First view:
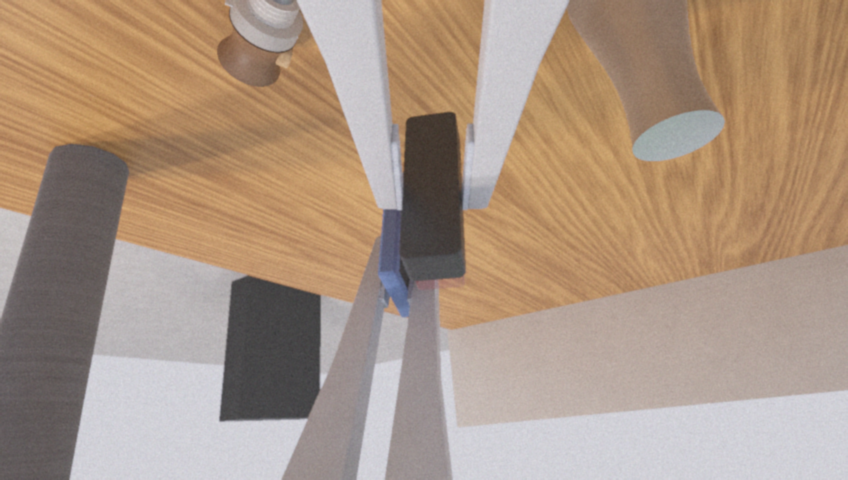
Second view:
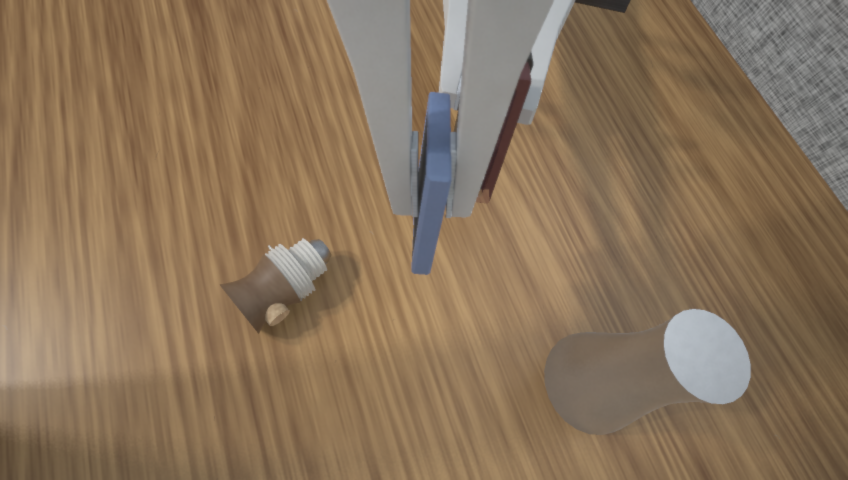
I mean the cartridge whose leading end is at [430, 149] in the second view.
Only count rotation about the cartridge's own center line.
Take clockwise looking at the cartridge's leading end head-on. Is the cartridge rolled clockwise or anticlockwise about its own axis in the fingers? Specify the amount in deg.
6° anticlockwise

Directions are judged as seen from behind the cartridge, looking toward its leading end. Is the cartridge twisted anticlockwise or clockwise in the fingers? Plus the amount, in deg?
6° clockwise
